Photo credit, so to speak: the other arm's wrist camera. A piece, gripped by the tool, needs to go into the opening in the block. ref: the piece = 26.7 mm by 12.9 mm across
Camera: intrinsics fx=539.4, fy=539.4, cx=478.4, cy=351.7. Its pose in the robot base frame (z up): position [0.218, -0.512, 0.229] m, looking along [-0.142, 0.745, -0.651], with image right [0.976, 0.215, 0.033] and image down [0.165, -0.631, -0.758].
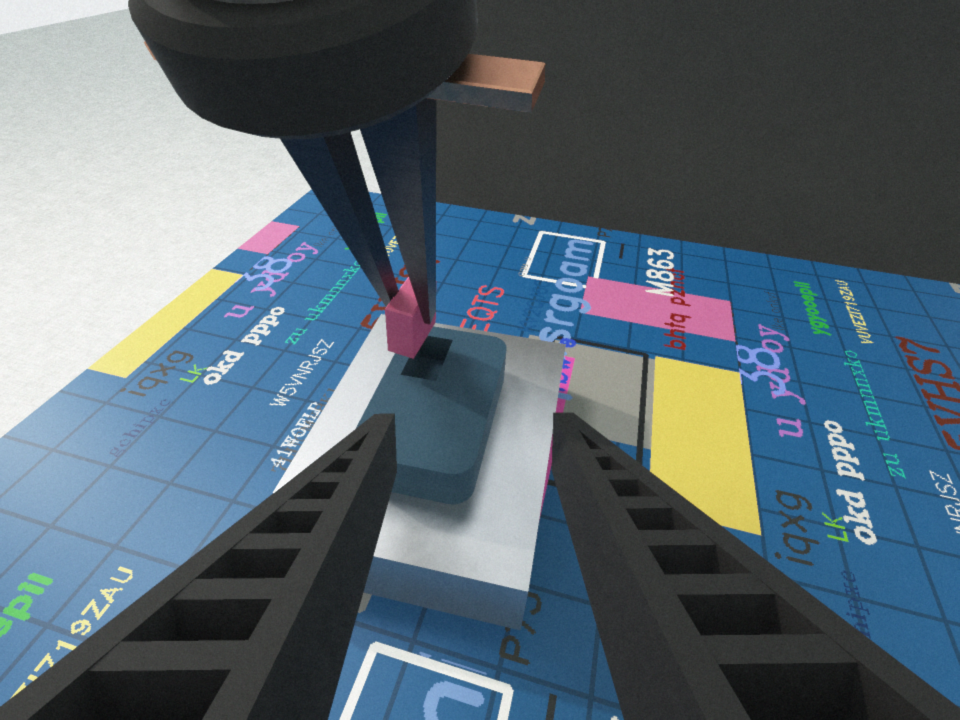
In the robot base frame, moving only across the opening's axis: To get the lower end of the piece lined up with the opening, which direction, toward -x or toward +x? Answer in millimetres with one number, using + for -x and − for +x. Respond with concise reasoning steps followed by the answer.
Move to the right ≈ 6.9 mm, along [0.95, 0.32, 0.00]
Move further from the camera ≈ -1.8 mm, along [-0.32, 0.95, 0.00]
x: 6.9 × 0.95 + -1.8 × -0.32 = 7.1 mm
=> -7.1
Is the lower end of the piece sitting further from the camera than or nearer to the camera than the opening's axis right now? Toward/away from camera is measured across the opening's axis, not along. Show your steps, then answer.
Bottom at (412, 337), opening at (427, 356)
Gap along the axis ≈ 11.0 mm
Pushed straight in, it lands at (413, 354)
Its miss has a component of 2.4 px further from the camera
Scale that way ≈ 1.34 px/mm
Offset = 2.4 / 1.34 = 1.8 mm
=> further
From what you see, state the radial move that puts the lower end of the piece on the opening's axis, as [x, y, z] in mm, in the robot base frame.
[7.1, 0.6, 0.0]
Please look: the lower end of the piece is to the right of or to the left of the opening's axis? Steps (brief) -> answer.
Bottom at (412, 337), opening at (427, 356)
Gap along the axis ≈ 11.0 mm
Pushed straight in, it lands at (413, 354)
Its miss has a component of 14.1 px to the left
Scale that way ≈ 2.05 px/mm
Offset = 14.1 / 2.05 = 6.9 mm
=> left
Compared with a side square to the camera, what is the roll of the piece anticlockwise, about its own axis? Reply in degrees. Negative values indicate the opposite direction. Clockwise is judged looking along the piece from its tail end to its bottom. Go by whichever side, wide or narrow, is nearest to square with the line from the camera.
-25
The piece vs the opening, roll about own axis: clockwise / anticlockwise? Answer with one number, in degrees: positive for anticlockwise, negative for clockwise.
-6
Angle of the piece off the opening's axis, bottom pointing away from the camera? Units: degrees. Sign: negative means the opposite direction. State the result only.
5
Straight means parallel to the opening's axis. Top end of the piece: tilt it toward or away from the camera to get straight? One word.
away
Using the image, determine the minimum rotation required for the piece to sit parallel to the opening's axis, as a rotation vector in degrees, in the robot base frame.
[-4, -3, 0]
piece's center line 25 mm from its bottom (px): (411, 297)
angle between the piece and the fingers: 16 degrees
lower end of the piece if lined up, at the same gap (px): (427, 339)
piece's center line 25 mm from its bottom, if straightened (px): (409, 294)
